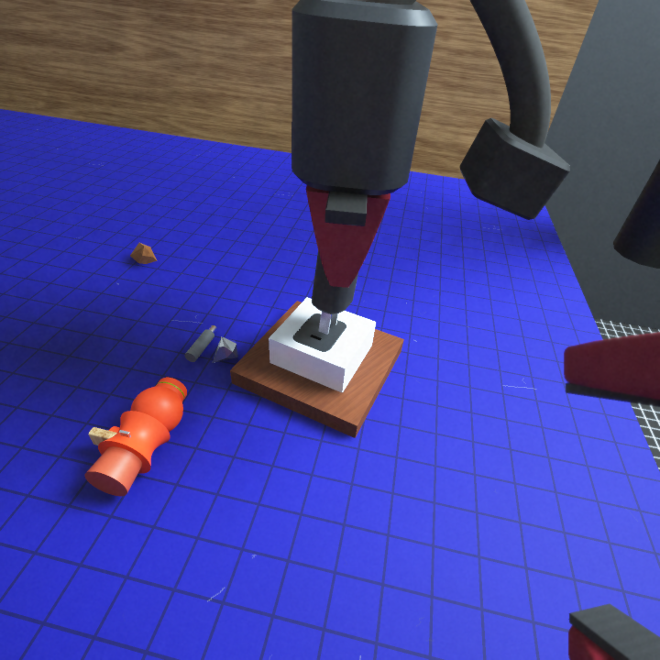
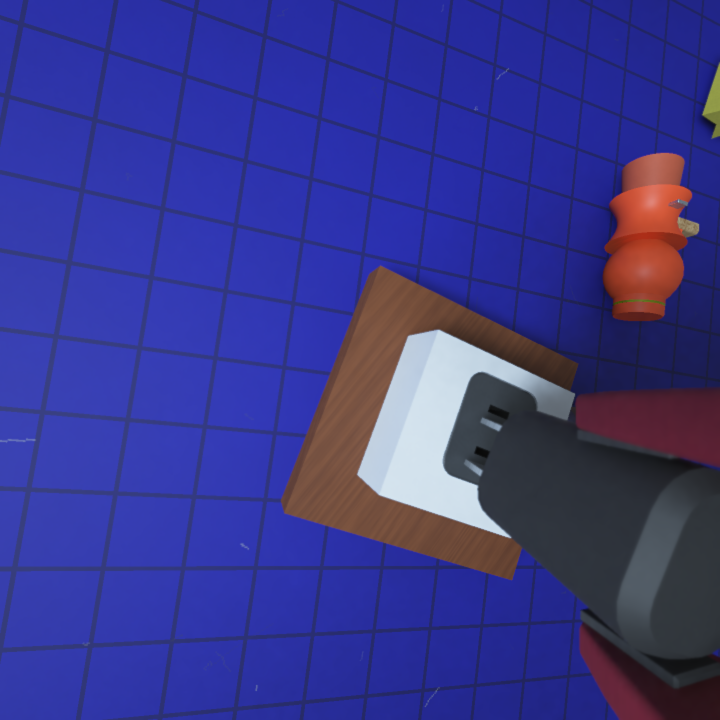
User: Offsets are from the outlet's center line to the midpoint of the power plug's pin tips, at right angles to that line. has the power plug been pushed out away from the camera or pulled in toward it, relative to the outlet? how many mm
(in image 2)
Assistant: pulled in toward the camera, 3.3 mm

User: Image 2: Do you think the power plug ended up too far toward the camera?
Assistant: Yes

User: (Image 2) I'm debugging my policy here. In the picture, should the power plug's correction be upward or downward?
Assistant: Upward

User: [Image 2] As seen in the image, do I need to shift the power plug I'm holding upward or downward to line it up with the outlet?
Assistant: upward

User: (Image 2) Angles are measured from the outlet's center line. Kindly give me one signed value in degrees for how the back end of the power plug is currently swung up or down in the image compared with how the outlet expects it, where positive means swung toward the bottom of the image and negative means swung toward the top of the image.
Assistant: +7°

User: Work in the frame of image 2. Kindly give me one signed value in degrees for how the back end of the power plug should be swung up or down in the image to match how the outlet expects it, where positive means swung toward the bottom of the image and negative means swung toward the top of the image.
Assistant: -7°

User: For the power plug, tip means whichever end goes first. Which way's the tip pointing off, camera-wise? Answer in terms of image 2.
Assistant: Away from the camera.

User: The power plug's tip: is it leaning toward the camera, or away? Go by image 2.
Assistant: away

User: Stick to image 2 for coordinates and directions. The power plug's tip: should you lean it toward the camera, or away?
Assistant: toward

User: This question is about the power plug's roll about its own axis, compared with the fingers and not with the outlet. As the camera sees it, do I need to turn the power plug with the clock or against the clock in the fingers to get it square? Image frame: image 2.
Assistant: against
